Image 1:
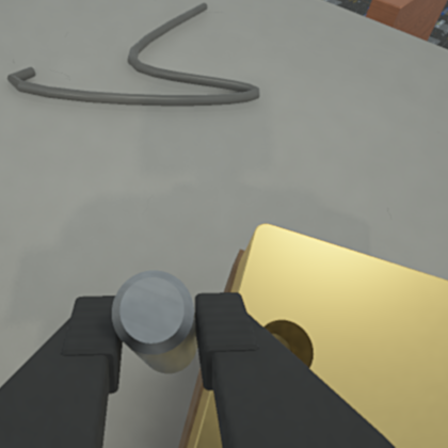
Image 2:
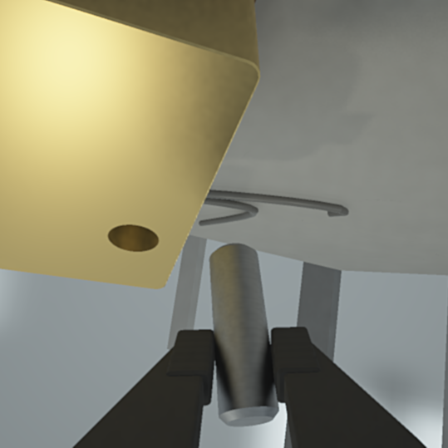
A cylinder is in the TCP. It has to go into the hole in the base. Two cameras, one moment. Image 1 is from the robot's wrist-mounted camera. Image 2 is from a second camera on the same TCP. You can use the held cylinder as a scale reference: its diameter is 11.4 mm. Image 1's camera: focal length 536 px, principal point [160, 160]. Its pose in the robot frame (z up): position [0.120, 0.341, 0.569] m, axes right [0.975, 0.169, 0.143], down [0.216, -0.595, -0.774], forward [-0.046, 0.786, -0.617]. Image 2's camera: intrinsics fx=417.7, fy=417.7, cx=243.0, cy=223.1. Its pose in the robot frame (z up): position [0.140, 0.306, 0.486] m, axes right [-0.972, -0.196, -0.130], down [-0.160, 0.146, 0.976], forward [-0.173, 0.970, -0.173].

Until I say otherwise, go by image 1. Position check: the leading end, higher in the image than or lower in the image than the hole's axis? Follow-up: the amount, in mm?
0.7 mm higher

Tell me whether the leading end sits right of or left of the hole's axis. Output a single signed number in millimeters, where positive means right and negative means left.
-23.5
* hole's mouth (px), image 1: [284, 349]
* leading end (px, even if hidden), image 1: [168, 343]
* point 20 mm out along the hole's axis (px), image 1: [308, 334]
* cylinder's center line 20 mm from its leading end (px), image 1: [160, 327]
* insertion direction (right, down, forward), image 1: [0.00, 0.44, 0.90]
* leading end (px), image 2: [233, 253]
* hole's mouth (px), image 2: [133, 238]
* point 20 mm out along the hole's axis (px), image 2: [121, 318]
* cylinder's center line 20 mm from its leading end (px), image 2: [241, 335]
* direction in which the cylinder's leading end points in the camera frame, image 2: [-0.10, -0.81, 0.58]
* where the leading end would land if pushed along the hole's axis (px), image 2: [233, 239]
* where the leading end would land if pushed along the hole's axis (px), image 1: [168, 345]

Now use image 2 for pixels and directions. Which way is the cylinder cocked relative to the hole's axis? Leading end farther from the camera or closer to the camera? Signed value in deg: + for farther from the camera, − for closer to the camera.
1
